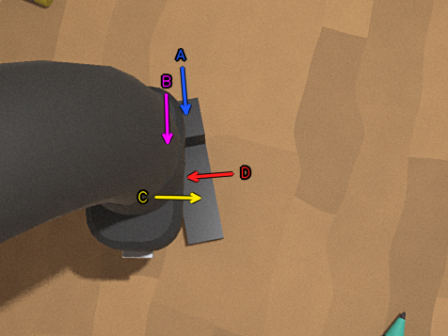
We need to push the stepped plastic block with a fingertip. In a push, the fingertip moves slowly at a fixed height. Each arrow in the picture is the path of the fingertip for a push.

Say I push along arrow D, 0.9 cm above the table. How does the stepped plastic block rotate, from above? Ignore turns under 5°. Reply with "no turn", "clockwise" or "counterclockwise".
clockwise

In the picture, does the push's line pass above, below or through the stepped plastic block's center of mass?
Below it

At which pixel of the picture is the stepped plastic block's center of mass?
(190, 156)

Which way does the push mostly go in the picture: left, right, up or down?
left
